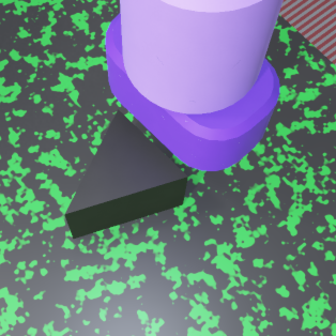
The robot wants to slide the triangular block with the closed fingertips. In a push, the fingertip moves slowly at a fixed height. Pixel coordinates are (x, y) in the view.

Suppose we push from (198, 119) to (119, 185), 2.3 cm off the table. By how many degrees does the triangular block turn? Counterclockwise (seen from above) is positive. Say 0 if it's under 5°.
0
